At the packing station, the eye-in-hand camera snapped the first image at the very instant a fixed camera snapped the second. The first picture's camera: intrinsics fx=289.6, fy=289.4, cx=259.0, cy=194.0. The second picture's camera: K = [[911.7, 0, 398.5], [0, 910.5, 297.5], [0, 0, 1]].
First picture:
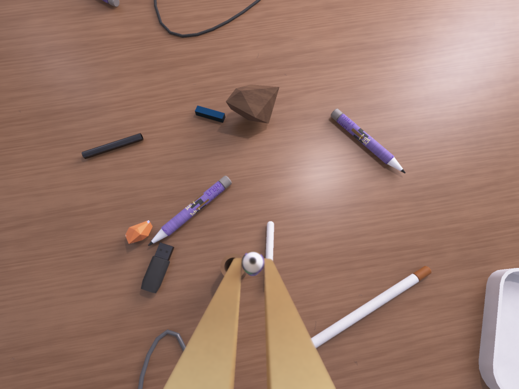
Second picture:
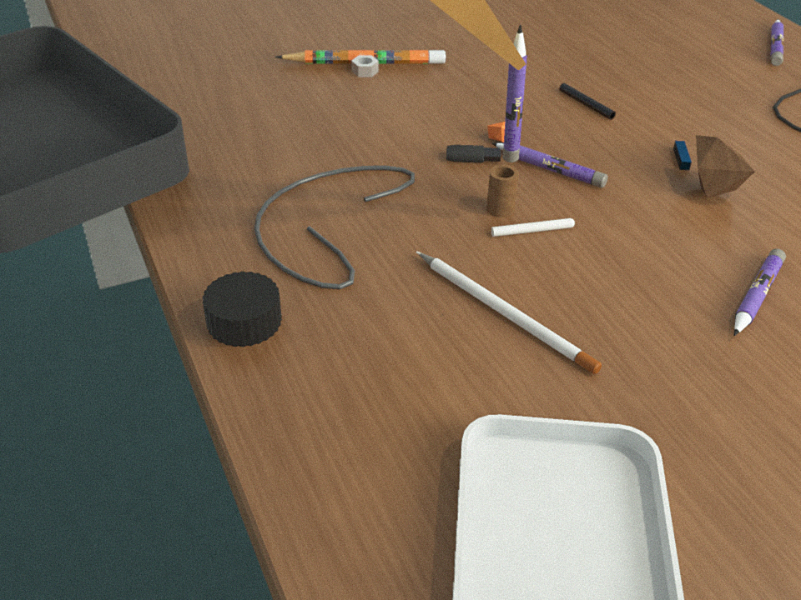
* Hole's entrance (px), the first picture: [233, 266]
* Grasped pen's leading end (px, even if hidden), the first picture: [252, 268]
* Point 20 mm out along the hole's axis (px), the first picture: [230, 263]
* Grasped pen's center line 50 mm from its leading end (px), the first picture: [252, 264]
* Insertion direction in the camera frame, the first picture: [0.00, 0.33, 0.94]
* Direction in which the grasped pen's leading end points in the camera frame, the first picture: [-0.02, 0.28, 0.96]
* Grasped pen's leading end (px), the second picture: [510, 158]
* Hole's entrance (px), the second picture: [504, 172]
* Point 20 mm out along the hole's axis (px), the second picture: [507, 146]
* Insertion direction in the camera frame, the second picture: [-0.02, 0.76, 0.65]
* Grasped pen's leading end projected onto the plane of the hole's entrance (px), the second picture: [507, 185]
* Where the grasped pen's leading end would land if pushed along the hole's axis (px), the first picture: [253, 270]
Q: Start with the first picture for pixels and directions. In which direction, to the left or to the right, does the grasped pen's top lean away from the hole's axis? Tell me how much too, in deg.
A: Right, 1°
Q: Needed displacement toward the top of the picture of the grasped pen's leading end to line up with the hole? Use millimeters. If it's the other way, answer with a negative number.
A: 3.2
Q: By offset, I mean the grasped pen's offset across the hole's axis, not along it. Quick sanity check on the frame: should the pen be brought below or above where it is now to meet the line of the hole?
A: Above
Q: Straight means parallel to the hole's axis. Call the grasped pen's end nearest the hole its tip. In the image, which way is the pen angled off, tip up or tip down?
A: Tip up
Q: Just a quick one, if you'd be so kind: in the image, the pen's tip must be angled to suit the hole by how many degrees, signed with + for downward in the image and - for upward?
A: +3°
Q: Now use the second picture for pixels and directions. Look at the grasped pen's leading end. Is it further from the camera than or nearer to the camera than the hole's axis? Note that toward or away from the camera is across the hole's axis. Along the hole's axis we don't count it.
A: Nearer
